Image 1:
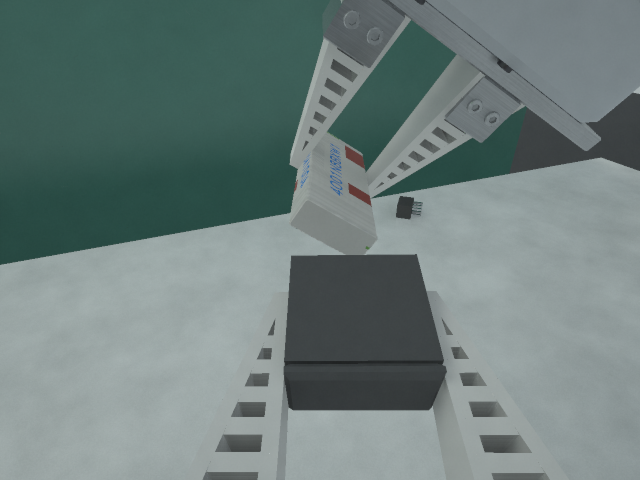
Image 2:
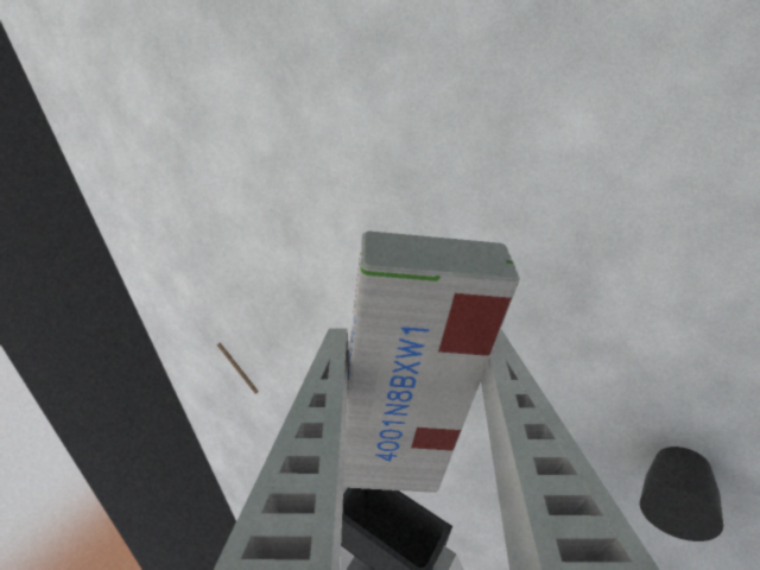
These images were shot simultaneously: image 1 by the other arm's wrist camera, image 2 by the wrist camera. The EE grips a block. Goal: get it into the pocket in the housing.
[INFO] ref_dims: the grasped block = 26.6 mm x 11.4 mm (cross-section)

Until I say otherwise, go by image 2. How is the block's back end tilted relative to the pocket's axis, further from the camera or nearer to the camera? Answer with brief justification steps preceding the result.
Tip at (387, 469)
50 mm back along its center line: (419, 335)
If it were straight, that would be at (391, 360)
The difference has a component of 29.8 px further from the camera
At about 4.24 px/mm, that's 29.8 / 4.24 = 7.0 mm
Its back end leans asin(7.0 / 50) = 8° that way, so its tip points nearer to the camera
Final answer: further
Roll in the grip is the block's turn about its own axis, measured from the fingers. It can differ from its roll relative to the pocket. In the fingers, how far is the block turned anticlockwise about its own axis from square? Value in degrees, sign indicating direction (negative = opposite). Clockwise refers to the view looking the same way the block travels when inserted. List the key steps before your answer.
Across its tip, its midline runs from (338, 467) to (434, 472)
Square in the fingers, that would run from (338, 466) to (434, 473)
So it's rolled about 0°
Final answer: 0
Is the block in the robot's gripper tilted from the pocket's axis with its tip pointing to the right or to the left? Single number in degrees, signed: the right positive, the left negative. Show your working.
Tip at (387, 469)
50 mm back along its center line: (419, 335)
If it were straight, that would be at (391, 360)
The difference has a component of 27.3 px to the right
At about 5.22 px/mm, that's 27.3 / 5.22 = 5.2 mm
Its back end leans asin(5.2 / 50) = 6° that way, so its tip points to the left
Final answer: -6
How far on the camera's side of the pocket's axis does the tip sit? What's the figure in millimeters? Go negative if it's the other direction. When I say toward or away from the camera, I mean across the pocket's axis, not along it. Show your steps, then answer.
Image 2: tip at (387, 469), pocket at (391, 518)
Image 1: tip at (333, 231), pocket at (352, 275)
Let g be the gap along the axis, d the offset away from image 2's camera, and s the offset to the right in image 2
s ≈ -1.9 mm
In image 2 it looks 11.3 mm out along the axis: 0.3 g + 0.95 d + 0.02 s = 11.3
In image 1 it looks 13.9 mm out along the axis: 0.76 g - 0.54 d - 0.37 s = 13.9
Solving: g = 21.1 mm, d = 5.3 mm
Final answer: -5.3
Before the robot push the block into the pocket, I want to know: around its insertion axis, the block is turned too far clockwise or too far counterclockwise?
Too far counterclockwise
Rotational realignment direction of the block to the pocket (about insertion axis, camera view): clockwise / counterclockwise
clockwise
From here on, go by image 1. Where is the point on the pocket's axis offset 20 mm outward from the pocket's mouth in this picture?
(348, 225)
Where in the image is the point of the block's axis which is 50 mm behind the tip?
(332, 166)
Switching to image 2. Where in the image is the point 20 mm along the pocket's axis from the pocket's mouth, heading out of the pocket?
(393, 493)
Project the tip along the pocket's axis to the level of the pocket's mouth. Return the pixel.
(386, 499)
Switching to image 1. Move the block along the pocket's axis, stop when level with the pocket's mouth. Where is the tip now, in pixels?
(336, 285)
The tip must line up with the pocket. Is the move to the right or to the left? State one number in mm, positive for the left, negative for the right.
-4.5
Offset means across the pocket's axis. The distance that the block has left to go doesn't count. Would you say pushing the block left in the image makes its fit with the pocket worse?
Yes
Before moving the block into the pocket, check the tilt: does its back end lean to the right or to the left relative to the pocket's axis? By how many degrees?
right, 1°
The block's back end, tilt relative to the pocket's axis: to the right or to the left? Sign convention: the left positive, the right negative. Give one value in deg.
-1
